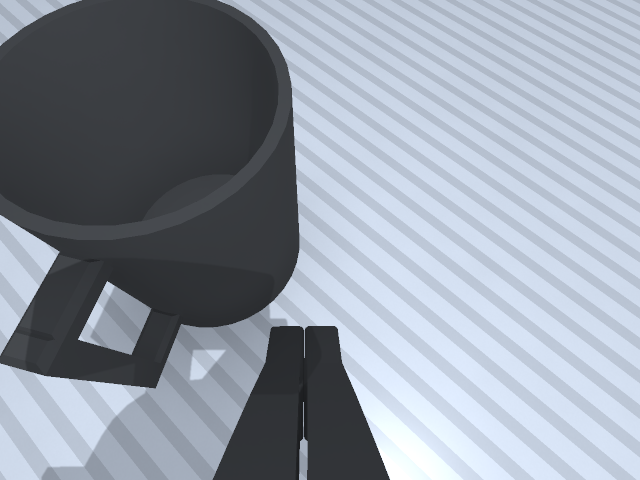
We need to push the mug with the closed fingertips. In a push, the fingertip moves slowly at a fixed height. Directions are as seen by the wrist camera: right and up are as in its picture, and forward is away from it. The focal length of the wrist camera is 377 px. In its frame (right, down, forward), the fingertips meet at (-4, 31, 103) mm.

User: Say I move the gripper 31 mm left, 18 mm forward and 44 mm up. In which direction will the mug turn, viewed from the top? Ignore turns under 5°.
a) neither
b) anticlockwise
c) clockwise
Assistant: b

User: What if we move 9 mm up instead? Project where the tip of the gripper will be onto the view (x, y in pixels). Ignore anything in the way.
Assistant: (304, 318)

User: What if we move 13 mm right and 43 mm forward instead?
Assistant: (341, 318)

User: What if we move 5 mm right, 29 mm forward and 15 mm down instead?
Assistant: (320, 370)

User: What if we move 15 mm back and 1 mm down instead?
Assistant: (301, 375)

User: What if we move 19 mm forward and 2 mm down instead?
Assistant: (306, 341)

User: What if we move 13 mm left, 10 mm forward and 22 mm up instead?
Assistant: (262, 270)

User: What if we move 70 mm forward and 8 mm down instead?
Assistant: (310, 324)

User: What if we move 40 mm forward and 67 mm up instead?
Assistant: (308, 143)
